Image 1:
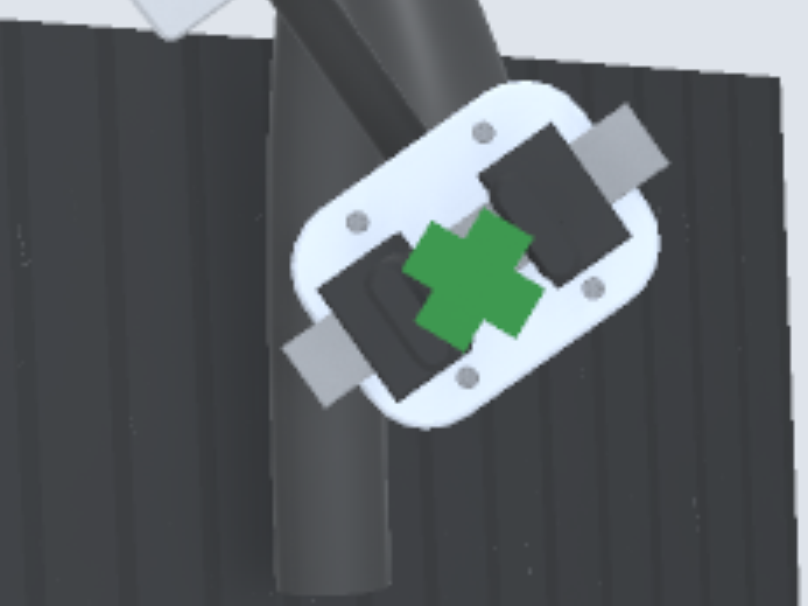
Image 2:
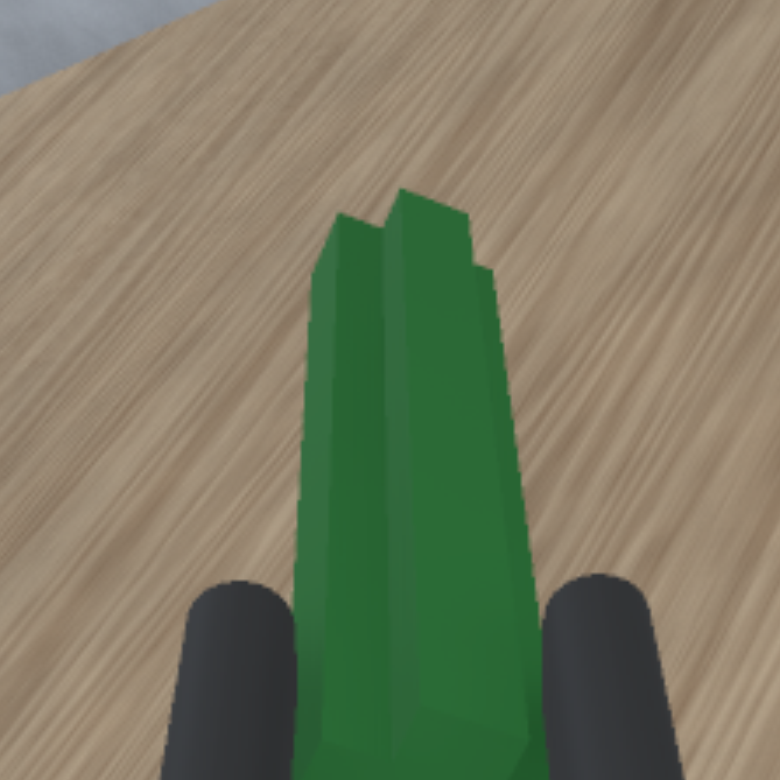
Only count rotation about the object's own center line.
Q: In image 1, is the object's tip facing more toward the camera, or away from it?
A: toward
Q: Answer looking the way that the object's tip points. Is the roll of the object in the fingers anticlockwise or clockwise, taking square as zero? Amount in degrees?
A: clockwise, 23.5°
